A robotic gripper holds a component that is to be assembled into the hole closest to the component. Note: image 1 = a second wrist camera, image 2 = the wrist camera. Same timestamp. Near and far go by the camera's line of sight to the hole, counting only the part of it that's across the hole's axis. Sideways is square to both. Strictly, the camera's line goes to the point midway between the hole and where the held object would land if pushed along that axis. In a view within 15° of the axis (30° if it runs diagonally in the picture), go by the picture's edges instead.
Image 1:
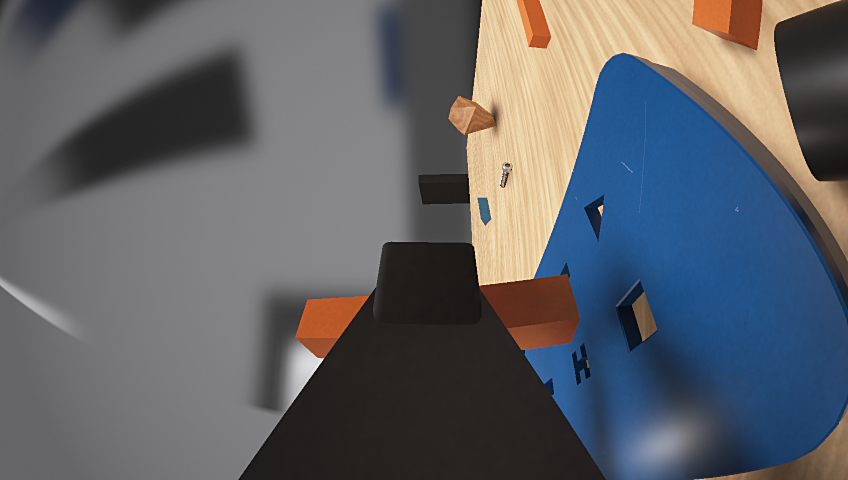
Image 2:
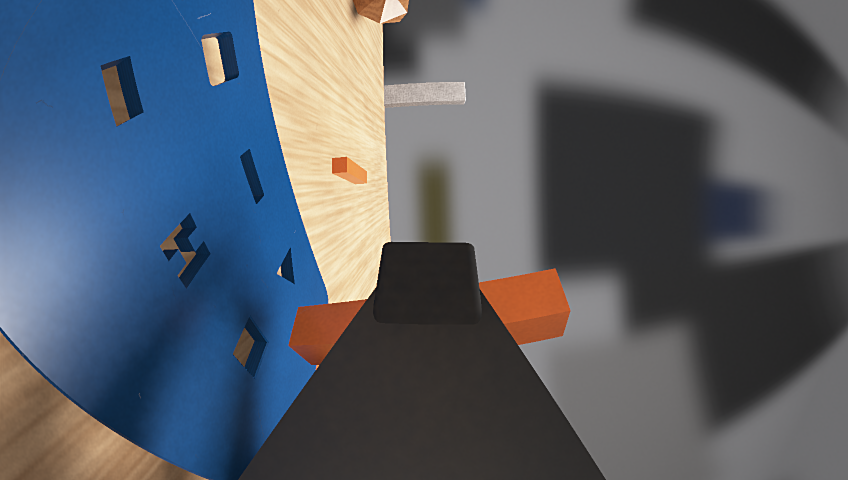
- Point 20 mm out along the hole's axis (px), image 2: [333, 355]
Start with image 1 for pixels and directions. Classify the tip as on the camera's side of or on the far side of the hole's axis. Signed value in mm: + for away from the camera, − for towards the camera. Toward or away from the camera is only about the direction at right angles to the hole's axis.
2.5
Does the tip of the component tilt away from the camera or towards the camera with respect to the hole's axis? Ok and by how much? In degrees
9° towards
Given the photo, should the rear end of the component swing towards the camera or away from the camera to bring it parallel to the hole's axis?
Towards
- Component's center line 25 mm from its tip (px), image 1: [436, 324]
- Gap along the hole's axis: 12.9 mm
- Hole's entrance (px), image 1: [634, 317]
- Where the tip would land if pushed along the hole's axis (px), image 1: [626, 303]
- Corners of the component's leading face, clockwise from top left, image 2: [298, 306], [318, 329], [311, 365], [288, 345]
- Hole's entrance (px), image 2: [252, 347]
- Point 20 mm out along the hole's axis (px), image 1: [538, 328]
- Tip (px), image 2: [304, 336]
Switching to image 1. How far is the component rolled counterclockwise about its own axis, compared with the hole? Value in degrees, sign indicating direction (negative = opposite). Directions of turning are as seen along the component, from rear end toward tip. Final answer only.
6
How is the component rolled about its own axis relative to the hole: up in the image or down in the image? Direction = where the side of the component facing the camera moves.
Up
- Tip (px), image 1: [569, 309]
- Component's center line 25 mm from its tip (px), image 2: [418, 326]
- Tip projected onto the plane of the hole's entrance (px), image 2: [255, 332]
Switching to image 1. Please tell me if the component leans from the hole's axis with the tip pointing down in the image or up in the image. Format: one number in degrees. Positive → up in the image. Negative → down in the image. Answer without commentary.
4
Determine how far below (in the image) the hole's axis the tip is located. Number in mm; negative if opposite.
-2.9
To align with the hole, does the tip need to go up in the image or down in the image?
Down
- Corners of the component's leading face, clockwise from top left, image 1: [567, 274], [580, 317], [570, 343], [561, 302]
